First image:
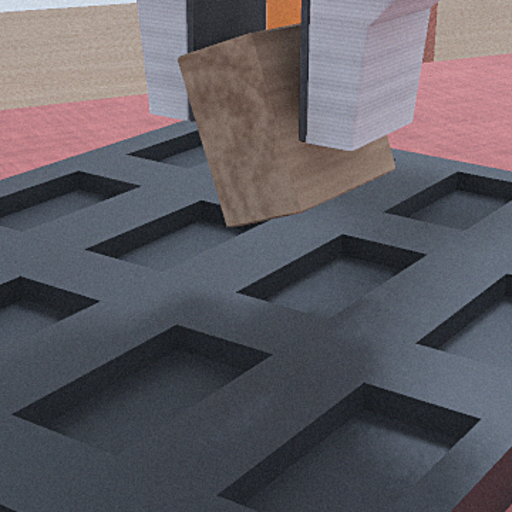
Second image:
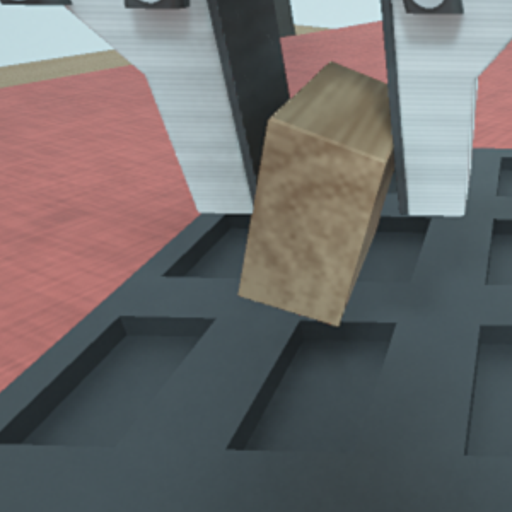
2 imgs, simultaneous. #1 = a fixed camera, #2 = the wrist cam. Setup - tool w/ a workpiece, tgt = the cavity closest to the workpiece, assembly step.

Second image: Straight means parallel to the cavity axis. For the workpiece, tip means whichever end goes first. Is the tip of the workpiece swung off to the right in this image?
No.
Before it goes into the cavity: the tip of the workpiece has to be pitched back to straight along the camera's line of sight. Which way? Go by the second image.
Toward the lens
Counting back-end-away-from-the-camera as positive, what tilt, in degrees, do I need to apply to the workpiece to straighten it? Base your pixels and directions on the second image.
9 degrees
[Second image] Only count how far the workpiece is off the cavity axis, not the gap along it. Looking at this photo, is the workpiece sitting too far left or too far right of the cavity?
It's sitting too far right.
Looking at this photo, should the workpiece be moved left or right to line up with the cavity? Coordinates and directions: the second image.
It should be moved left.
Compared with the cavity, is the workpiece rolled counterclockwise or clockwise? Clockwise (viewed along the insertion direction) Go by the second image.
counterclockwise
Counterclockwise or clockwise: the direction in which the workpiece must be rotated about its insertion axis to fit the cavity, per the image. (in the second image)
clockwise
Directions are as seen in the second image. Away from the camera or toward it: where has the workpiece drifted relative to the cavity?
Away from it
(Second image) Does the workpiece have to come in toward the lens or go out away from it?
in
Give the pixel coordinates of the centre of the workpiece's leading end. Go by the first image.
(315, 197)
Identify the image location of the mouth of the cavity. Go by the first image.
(336, 272)
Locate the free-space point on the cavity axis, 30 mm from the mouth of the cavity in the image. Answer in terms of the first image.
(341, 110)
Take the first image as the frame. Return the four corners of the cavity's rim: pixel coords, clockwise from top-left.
(235, 292), (342, 233), (428, 254), (328, 318)
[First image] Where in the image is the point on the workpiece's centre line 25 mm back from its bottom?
(274, 51)
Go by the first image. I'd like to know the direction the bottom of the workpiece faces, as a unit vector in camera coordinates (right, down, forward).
[0.27, 0.94, 0.22]
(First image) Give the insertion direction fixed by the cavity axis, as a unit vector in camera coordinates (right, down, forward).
[-0.03, 0.90, 0.43]
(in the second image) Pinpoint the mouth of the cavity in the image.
(322, 377)
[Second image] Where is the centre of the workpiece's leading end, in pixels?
(315, 261)
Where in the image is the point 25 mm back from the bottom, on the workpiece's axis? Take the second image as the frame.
(349, 122)
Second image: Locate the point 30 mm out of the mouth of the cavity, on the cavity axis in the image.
(291, 212)
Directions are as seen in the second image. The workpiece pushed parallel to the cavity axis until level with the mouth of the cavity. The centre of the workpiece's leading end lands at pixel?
(330, 344)
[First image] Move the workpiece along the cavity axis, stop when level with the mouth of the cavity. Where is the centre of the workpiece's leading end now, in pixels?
(313, 291)
